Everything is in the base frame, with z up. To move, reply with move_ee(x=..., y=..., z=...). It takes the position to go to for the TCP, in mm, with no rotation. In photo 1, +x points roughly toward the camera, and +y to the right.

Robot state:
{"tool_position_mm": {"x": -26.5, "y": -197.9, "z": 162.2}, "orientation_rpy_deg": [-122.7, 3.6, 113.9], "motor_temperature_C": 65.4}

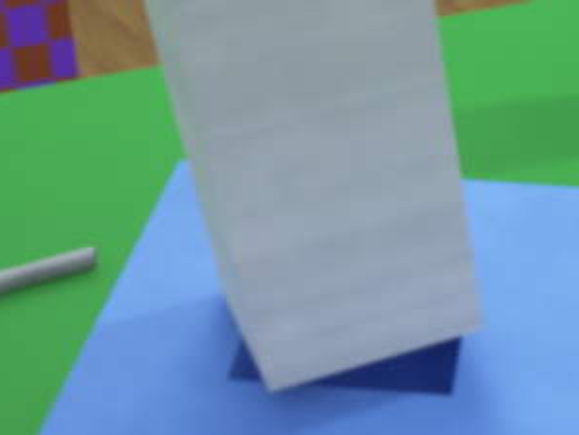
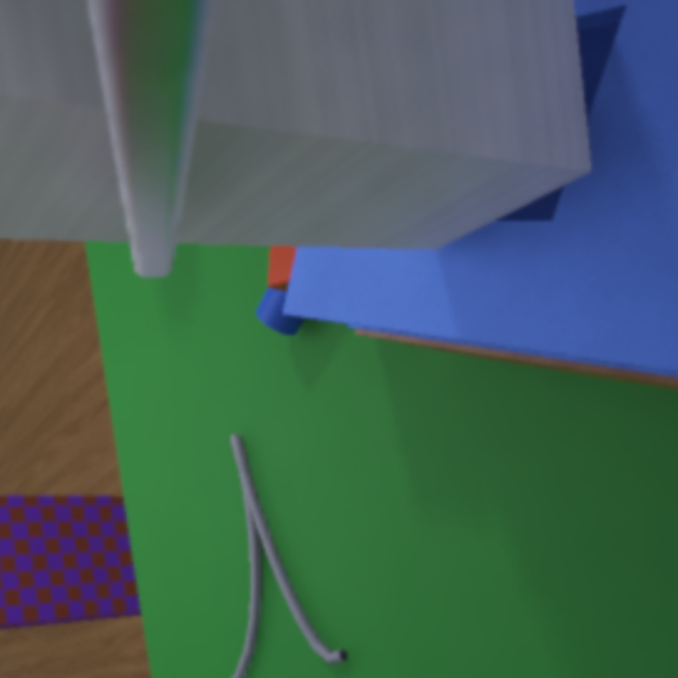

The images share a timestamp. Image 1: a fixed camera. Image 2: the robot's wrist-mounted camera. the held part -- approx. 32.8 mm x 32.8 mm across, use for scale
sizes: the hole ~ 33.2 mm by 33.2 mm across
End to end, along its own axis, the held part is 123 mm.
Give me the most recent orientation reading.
[-122.7, 3.6, 113.9]

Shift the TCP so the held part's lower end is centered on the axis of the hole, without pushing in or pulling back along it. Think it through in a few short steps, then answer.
Now at {"x": -26.5, "y": -197.9, "z": 162.2}
Move by {"x": -0.4, "y": 0.9, "z": 0.0}
x: -26.5 - 0.4 = -26.9
y: -197.9 + 0.9 = -197.0
z: 162.2 + 0.0 = 162.2
=> move_ee(x=-26.9, y=-197.0, z=162.2)

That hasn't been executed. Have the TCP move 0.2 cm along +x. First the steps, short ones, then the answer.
Now at {"x": -26.5, "y": -197.9, "z": 162.2}
Move by {"x": 2.0, "y": 0.0, "z": 0.0}
x: -26.5 + 2.0 = -24.5
y: -197.9 + 0.0 = -197.9
z: 162.2 + 0.0 = 162.2
=> move_ee(x=-24.5, y=-197.9, z=162.2)
